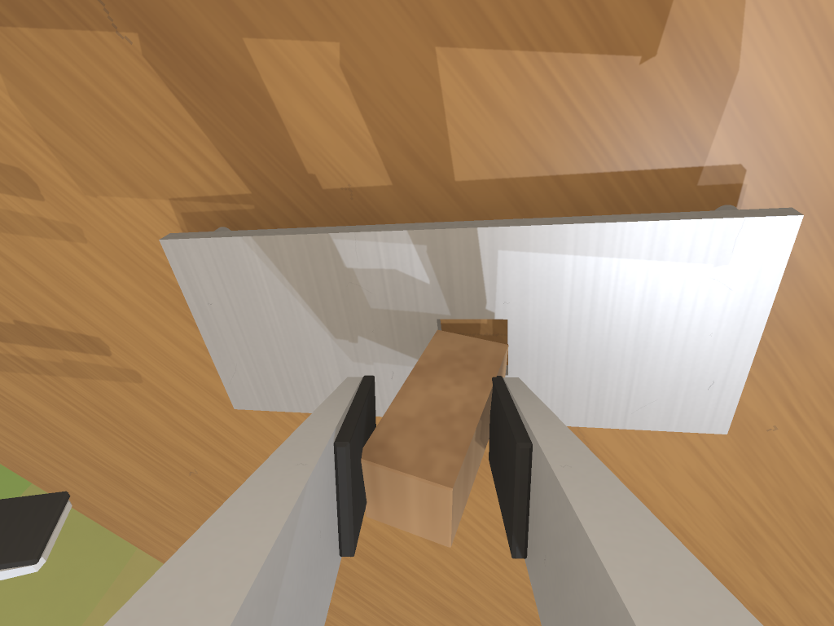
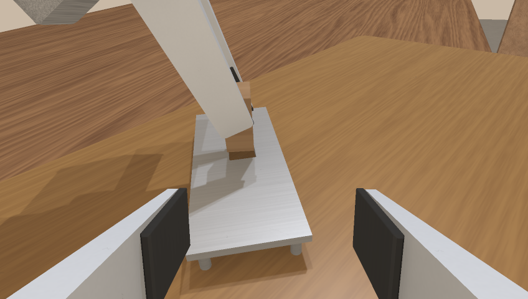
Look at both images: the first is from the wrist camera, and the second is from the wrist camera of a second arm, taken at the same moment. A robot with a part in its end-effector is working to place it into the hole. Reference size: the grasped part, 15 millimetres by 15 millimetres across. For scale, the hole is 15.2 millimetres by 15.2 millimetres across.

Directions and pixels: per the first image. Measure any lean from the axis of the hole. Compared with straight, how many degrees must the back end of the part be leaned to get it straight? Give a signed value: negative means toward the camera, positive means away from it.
-2°
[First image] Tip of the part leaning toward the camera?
Yes
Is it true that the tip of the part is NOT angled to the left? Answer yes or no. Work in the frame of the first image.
yes
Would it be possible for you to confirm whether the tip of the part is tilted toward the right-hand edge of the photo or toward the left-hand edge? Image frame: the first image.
It is tilted toward the right-hand edge.
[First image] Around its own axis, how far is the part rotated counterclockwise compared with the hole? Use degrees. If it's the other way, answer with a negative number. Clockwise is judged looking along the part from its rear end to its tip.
-6
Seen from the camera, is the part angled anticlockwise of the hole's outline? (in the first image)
No
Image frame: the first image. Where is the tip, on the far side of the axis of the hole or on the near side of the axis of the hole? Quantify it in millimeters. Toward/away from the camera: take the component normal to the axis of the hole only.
0 mm
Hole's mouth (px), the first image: (473, 347)
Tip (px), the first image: (471, 364)
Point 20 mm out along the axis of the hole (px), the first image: (464, 411)
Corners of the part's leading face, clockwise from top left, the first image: (437, 328), (509, 344), (502, 399), (437, 382)
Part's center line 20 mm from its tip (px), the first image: (438, 432)
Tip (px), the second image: (240, 142)
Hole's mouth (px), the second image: (241, 151)
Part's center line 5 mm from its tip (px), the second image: (239, 136)
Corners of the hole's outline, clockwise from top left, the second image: (228, 146), (253, 143), (256, 157), (229, 160)
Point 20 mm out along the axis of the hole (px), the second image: (238, 121)
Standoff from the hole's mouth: 6 mm
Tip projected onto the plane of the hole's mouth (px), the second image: (241, 151)
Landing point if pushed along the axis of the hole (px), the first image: (473, 347)
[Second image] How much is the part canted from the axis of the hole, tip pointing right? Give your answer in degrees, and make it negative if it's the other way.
0
